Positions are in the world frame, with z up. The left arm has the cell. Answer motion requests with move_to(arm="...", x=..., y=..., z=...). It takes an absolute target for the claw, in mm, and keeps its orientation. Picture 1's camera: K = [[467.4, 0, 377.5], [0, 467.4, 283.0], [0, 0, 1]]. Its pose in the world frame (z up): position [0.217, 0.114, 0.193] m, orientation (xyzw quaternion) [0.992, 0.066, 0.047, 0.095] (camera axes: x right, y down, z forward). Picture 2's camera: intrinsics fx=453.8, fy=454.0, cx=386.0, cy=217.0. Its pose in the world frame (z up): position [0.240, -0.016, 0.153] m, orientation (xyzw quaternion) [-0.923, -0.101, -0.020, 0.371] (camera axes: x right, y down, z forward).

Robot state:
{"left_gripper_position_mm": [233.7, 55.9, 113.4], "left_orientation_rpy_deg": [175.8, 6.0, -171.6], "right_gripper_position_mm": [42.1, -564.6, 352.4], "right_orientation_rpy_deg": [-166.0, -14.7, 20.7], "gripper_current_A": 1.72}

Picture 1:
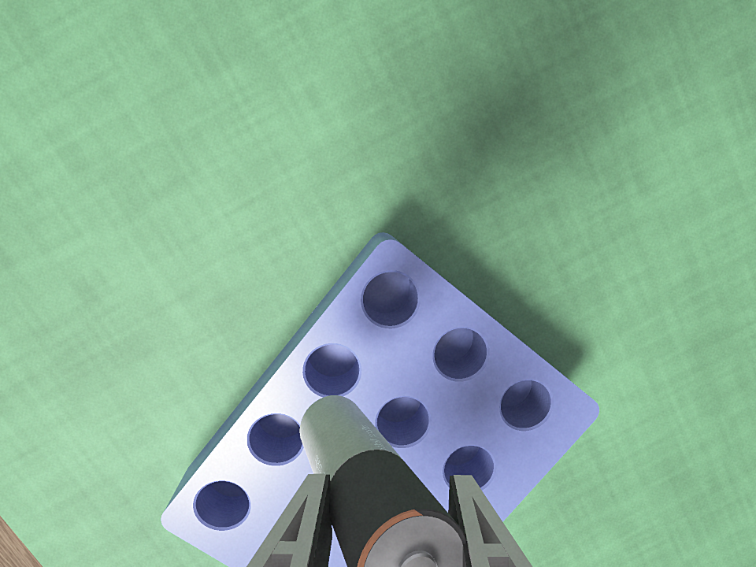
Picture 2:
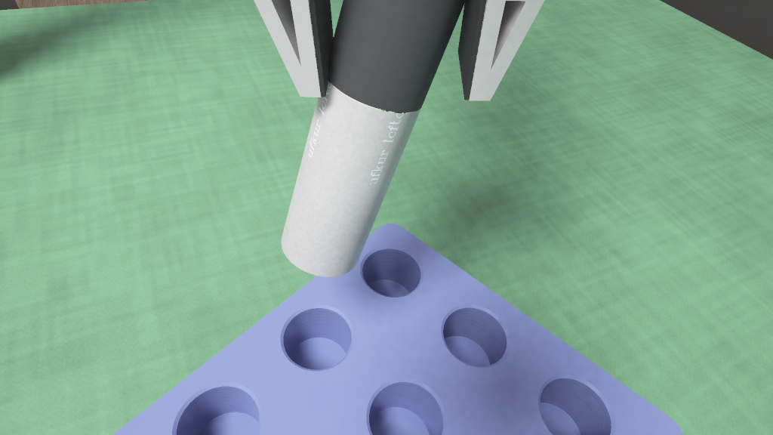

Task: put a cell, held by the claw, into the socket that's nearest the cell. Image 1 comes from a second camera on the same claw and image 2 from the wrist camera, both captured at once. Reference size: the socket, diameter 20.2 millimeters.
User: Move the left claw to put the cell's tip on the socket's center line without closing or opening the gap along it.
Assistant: move_to(arm="left", x=233.1, y=55.9, z=113.4)
